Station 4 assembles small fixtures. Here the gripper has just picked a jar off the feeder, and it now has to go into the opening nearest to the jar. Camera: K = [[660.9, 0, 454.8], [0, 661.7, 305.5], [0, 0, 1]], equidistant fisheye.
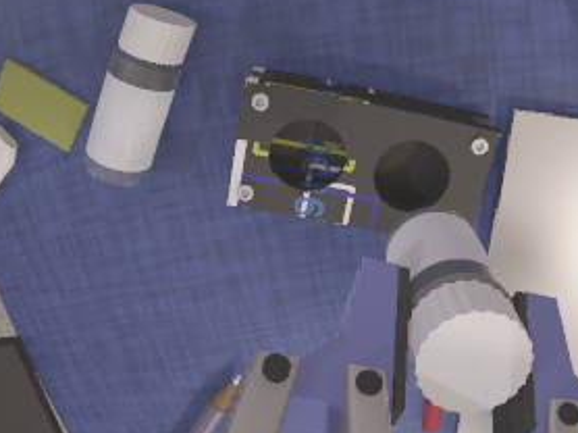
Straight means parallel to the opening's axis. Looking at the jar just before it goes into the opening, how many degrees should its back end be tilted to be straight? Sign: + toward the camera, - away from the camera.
-3°

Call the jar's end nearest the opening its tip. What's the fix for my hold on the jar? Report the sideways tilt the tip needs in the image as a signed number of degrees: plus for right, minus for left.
3°

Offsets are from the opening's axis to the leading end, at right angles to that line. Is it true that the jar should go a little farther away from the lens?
No
